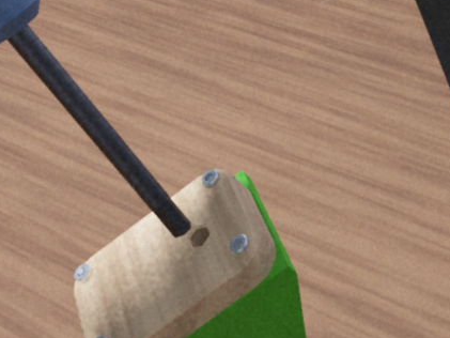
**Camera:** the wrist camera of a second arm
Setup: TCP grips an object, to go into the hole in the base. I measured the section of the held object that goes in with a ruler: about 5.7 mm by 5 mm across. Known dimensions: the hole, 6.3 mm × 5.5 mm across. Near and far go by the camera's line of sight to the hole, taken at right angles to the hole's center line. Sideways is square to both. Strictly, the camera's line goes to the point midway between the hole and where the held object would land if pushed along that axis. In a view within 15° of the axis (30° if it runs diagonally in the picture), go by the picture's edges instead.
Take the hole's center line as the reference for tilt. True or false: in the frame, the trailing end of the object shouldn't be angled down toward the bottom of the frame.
False

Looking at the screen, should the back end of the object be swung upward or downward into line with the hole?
downward

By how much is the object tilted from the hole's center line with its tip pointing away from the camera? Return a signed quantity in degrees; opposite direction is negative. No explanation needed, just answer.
-18

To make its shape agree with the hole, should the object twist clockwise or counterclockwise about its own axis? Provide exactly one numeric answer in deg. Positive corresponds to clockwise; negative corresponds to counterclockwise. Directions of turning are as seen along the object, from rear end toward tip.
0

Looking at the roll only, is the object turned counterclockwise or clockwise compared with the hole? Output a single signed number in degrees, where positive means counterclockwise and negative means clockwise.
0

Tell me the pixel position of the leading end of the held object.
[183, 230]

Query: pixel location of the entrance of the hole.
[198, 236]

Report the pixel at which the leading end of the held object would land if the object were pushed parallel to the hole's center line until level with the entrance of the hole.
[195, 240]
